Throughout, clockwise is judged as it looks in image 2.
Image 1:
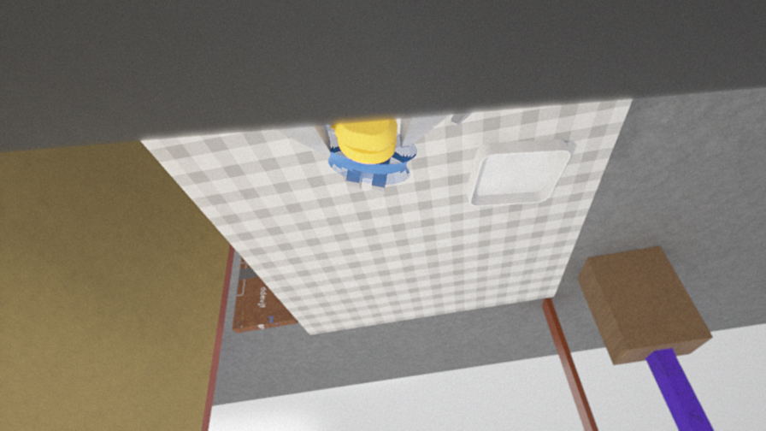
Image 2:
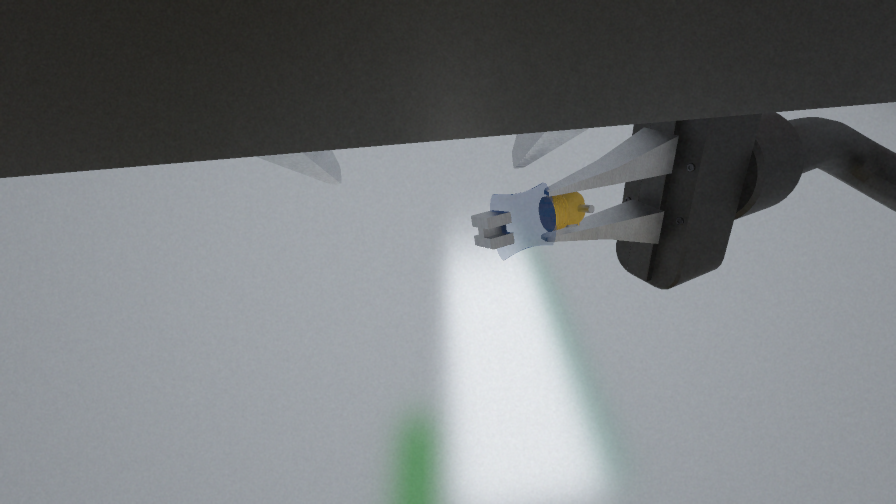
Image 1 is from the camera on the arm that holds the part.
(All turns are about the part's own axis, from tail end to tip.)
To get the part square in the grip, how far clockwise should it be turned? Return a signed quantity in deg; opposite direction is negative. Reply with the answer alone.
16.1
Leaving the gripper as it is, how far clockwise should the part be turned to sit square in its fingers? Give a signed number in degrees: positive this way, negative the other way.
16.1
